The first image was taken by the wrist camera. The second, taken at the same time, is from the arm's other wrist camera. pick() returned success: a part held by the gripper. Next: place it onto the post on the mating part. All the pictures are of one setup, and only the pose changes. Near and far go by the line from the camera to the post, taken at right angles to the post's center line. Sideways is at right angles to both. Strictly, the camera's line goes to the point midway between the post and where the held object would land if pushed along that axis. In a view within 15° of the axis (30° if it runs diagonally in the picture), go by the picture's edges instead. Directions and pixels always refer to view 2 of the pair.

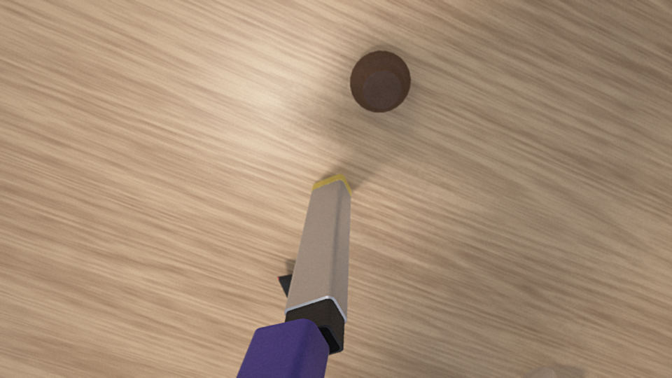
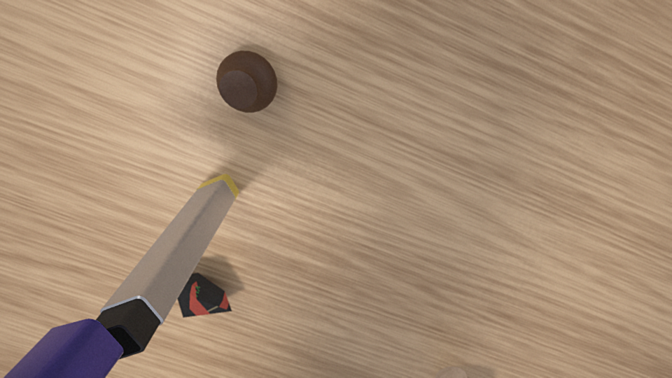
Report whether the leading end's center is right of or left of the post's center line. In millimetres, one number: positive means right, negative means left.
-6.9
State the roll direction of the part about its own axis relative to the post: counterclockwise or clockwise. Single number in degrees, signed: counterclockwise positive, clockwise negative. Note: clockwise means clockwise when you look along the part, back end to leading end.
-1
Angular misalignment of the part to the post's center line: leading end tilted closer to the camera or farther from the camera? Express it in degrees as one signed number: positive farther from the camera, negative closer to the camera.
-5
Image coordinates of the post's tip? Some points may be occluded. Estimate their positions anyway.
[112, 344]
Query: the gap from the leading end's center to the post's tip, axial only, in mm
2.0 mm

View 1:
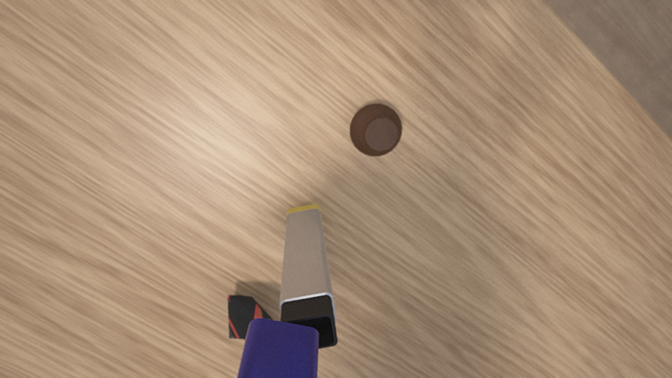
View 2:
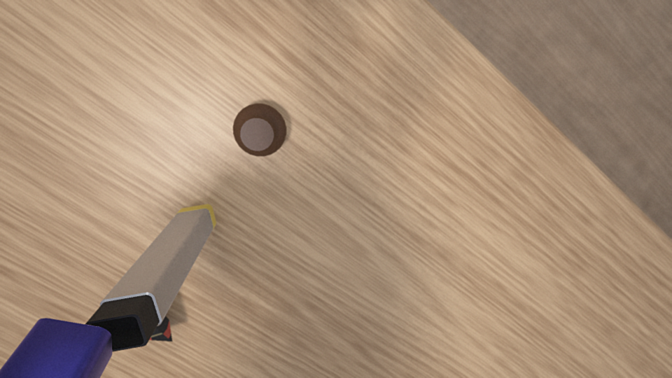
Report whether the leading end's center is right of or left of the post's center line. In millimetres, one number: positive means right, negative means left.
-9.1
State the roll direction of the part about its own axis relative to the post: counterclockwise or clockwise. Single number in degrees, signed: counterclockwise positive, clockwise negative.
-23
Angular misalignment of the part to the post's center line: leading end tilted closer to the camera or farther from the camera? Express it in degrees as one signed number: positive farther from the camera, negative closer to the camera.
-16
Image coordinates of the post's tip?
[116, 334]
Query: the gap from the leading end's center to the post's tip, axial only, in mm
6.5 mm

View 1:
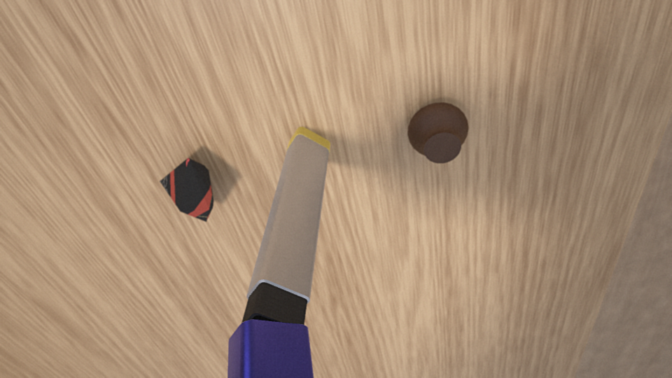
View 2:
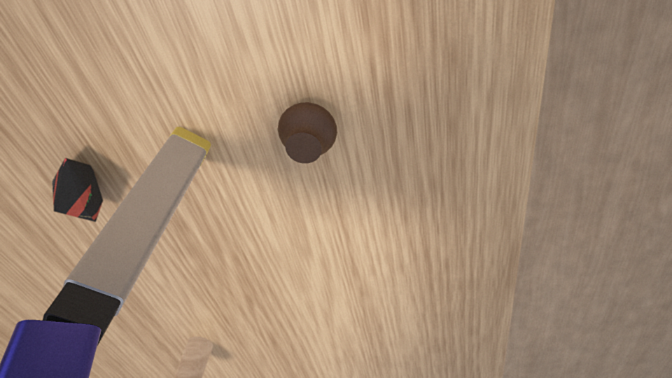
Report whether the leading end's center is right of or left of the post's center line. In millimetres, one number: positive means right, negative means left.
-2.6
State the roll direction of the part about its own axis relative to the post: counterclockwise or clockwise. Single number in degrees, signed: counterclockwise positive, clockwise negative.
2
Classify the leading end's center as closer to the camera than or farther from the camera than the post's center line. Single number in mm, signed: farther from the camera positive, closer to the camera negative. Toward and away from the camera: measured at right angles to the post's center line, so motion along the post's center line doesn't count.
-3.9
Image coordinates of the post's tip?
[71, 330]
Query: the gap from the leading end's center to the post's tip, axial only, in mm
3.9 mm

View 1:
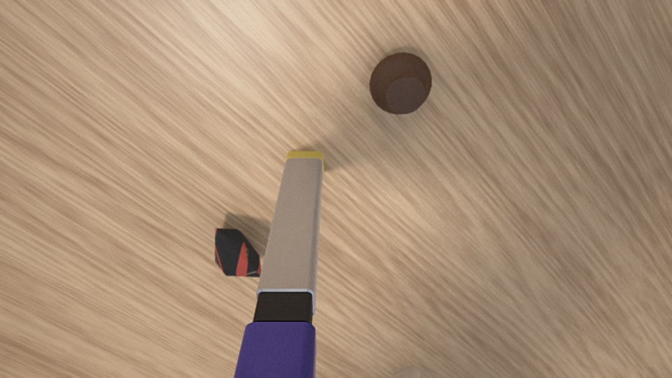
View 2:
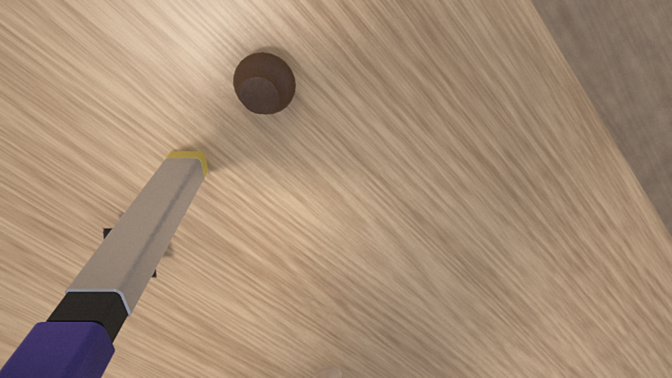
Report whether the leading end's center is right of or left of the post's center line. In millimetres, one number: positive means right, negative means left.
0.0
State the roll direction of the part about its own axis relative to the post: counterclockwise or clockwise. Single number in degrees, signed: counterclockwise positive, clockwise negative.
0
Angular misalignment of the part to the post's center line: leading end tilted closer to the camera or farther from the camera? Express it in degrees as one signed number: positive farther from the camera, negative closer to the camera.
0
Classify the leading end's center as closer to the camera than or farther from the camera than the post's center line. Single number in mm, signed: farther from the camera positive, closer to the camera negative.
0.0
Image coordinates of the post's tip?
[79, 333]
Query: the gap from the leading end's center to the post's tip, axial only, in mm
1.8 mm

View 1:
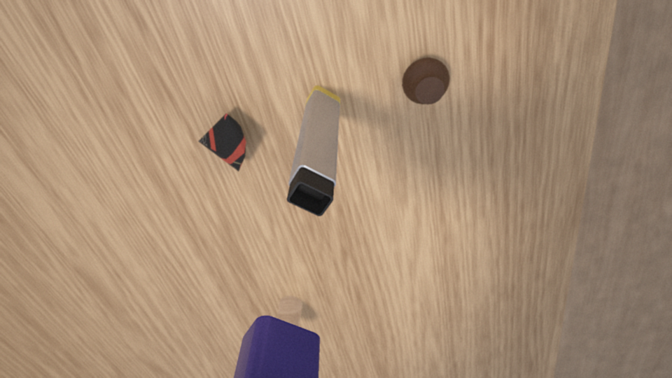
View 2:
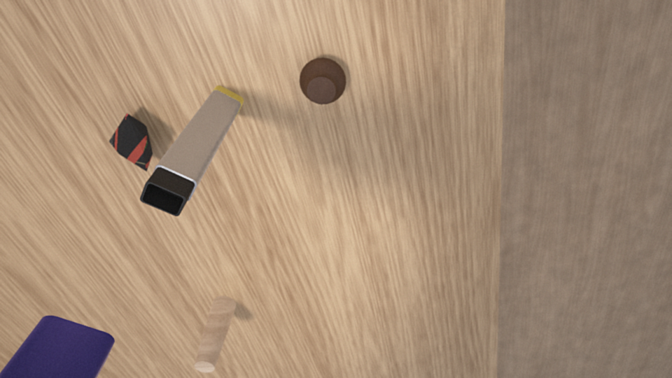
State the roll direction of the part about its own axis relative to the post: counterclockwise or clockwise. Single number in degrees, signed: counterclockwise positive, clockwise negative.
0
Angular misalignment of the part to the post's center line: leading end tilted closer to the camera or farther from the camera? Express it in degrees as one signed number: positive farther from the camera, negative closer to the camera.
3
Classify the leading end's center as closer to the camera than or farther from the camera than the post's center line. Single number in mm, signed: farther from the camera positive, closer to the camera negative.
7.4
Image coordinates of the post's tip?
[162, 199]
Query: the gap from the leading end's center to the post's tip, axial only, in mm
64.0 mm

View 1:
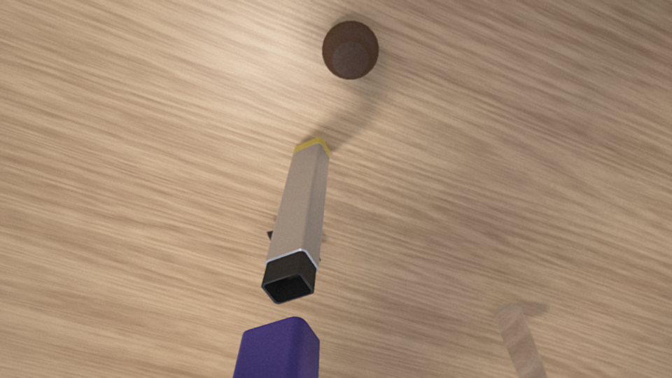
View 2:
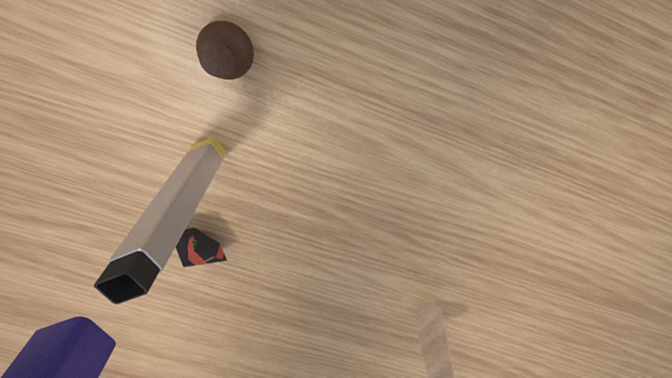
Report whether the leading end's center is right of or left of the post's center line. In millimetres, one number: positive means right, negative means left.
-3.4
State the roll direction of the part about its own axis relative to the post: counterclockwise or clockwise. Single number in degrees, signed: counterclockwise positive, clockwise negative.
-2
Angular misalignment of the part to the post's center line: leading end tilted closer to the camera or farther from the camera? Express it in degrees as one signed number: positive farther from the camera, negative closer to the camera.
2
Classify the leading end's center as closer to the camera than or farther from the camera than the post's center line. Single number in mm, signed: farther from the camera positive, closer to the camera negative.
-8.6
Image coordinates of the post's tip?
[120, 288]
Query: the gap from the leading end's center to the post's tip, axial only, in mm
28.1 mm
